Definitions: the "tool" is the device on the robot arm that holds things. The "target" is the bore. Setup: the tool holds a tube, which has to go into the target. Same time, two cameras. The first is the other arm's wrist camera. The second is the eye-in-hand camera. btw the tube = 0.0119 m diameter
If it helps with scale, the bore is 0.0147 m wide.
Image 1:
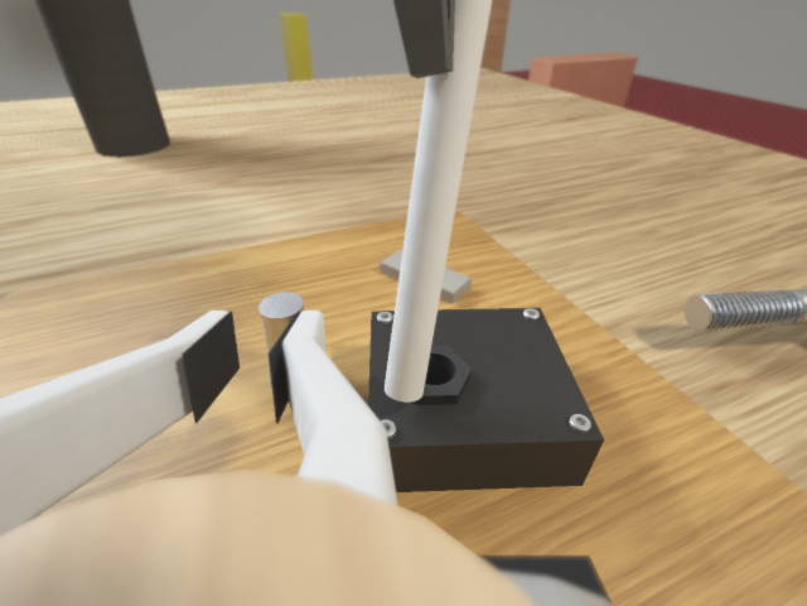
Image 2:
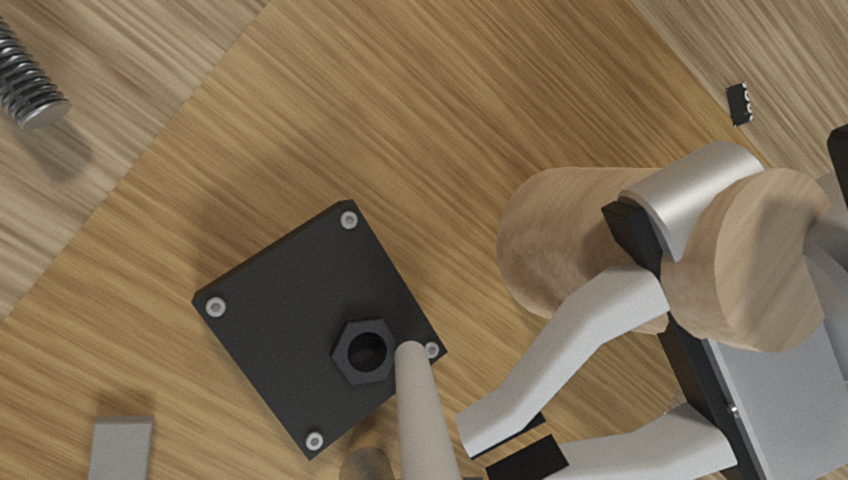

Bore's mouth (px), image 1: (433, 368)
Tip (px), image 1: (403, 390)
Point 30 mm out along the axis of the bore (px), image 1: (438, 295)
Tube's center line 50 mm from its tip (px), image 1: (428, 229)
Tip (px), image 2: (410, 357)
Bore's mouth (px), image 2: (367, 352)
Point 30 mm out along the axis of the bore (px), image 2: (393, 376)
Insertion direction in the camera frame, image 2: [-0.35, -0.04, 0.94]
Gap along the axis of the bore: 3 mm
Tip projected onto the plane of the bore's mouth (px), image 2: (408, 355)
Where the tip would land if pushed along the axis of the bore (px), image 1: (403, 396)

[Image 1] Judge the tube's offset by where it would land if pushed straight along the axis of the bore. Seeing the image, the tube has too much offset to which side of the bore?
The left

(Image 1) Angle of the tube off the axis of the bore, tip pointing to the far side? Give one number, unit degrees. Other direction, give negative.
-16

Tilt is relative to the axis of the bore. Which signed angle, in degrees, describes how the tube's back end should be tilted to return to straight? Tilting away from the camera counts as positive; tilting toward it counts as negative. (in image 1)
-16°

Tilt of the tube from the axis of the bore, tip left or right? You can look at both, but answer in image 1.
Left

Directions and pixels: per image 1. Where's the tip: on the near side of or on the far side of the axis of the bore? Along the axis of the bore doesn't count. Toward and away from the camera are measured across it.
Near side

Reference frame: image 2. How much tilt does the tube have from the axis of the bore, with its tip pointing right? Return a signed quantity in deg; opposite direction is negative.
17

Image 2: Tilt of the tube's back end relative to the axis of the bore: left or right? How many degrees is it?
Left, 17 degrees

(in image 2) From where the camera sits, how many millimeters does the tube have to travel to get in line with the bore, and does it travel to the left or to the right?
15 mm, to the left

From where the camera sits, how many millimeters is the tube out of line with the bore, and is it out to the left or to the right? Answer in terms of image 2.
15 mm, to the right
